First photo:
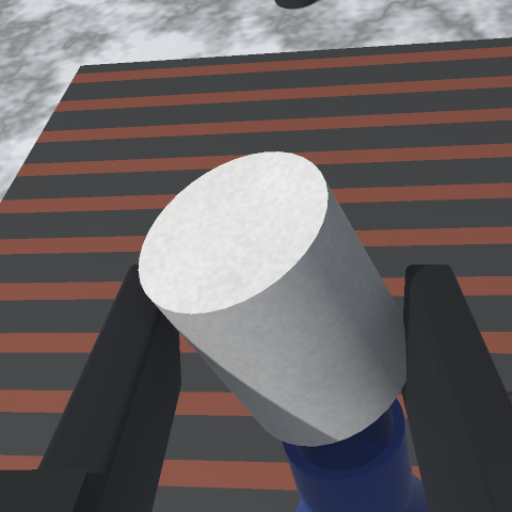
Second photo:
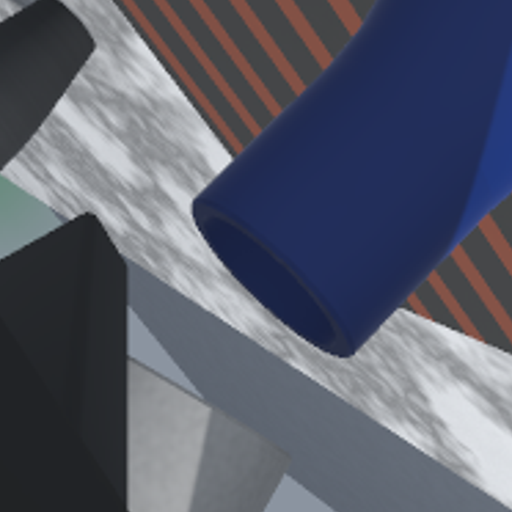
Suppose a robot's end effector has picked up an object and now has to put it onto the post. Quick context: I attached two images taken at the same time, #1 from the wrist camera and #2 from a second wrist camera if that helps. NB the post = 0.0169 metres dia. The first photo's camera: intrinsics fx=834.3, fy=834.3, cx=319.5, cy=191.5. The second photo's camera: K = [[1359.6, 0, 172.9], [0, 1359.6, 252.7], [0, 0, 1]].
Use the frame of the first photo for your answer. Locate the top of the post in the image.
(342, 424)

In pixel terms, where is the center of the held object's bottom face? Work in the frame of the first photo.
(329, 365)

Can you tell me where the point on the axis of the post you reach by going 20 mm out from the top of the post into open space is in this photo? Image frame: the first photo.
(321, 330)

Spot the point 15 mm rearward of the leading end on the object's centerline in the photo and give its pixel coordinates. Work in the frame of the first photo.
(280, 296)

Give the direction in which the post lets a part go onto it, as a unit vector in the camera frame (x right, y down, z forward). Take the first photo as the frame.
[0.15, 0.74, 0.65]

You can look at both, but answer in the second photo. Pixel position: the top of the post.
(268, 281)

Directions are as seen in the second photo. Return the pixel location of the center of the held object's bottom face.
(162, 380)

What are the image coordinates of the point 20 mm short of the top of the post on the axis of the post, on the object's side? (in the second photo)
(82, 472)

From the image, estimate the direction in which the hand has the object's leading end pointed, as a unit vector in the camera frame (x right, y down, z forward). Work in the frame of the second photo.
[0.51, -0.86, 0.11]

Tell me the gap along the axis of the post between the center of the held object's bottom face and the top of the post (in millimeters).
10.8 mm

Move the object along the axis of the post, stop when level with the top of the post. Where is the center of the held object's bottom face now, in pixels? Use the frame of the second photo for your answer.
(260, 280)

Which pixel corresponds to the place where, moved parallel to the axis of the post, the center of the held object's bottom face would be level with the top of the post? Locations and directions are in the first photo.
(340, 413)

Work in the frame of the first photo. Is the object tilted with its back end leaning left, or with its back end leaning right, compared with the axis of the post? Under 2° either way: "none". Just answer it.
Left

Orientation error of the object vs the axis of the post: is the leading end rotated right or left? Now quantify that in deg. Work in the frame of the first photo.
Right, 15°

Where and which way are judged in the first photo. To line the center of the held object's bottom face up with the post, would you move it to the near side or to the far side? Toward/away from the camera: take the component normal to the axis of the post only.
Near side

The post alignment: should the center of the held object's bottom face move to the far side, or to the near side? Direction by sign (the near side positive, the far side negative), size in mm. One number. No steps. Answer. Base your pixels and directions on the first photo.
1.7

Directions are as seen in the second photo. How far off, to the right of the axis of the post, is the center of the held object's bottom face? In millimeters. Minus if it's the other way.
-0.5

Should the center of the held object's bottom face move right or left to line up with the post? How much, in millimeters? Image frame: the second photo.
Right, 0.5 mm
